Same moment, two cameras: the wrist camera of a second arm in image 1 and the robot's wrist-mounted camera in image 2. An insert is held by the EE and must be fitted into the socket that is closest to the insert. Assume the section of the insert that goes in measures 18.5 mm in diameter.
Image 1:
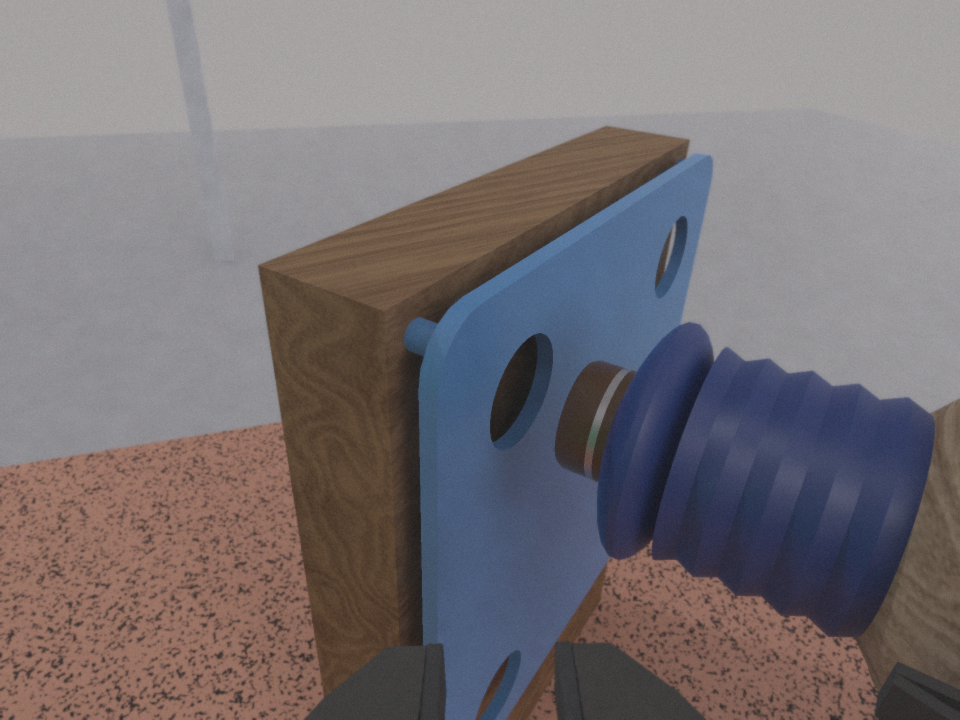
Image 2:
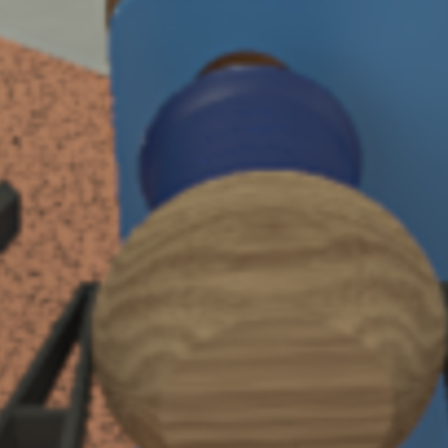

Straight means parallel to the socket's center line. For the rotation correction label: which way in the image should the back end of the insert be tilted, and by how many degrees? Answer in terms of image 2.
Left, 2°
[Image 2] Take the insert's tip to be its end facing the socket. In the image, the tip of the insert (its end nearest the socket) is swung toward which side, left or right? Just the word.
left
